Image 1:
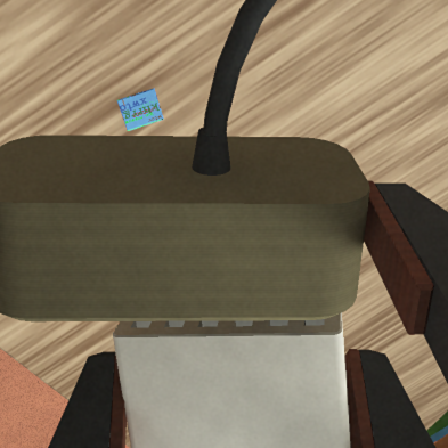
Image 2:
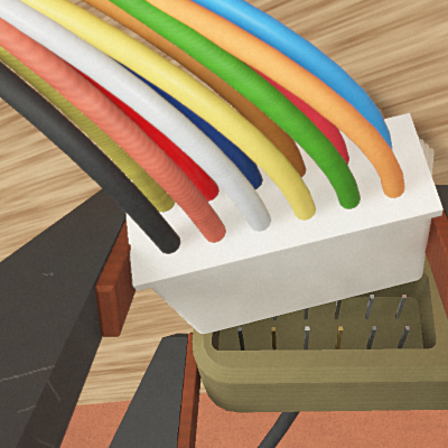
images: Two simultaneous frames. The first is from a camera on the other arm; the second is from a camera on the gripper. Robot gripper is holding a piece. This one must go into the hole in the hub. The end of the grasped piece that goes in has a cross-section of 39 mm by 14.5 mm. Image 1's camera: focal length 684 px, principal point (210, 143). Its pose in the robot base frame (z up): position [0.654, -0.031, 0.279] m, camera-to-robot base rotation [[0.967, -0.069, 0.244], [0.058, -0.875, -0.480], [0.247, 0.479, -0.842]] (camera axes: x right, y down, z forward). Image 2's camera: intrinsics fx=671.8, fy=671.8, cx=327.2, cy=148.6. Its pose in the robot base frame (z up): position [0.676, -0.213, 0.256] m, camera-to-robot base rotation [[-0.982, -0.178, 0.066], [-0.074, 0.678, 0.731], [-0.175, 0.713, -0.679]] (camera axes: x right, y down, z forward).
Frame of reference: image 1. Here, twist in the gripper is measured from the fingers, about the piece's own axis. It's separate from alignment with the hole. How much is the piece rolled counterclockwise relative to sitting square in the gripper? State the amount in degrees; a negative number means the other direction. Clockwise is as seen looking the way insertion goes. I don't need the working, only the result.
12
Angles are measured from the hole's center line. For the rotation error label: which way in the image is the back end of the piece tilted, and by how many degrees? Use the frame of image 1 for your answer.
Right, 8°
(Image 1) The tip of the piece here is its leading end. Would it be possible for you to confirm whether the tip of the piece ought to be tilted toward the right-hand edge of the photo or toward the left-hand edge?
It ought to be tilted toward the right-hand edge.
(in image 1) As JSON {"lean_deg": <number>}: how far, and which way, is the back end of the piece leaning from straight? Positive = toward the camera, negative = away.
{"lean_deg": 7}
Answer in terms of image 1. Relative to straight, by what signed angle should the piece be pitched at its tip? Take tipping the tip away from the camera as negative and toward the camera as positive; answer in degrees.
+7°
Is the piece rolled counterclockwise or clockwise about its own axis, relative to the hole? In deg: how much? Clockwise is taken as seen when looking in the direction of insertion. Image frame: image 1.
12° counterclockwise
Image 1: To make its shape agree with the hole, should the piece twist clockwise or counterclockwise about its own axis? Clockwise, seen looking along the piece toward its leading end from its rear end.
clockwise
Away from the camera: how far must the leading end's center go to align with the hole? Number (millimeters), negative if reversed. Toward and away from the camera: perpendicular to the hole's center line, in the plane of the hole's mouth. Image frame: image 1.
-4.4
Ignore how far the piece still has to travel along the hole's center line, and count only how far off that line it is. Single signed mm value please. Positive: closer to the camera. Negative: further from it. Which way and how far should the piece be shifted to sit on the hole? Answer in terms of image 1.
4.4
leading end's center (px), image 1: (228, 312)
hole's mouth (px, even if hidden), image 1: (207, 282)
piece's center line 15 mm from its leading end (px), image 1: (236, 387)
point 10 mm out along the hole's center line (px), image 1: (206, 333)
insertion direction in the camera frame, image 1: [0.03, -0.93, -0.37]
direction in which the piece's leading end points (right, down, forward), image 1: [-0.11, -0.96, -0.25]
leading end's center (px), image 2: (302, 266)
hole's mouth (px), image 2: (324, 309)
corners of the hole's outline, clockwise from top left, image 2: (216, 271), (427, 271), (437, 348), (210, 350)
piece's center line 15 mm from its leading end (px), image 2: (292, 235)
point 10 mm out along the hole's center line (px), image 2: (327, 286)
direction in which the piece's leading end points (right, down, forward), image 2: [0.08, 0.47, 0.88]
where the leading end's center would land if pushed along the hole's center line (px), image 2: (301, 287)
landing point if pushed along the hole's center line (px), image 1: (230, 269)
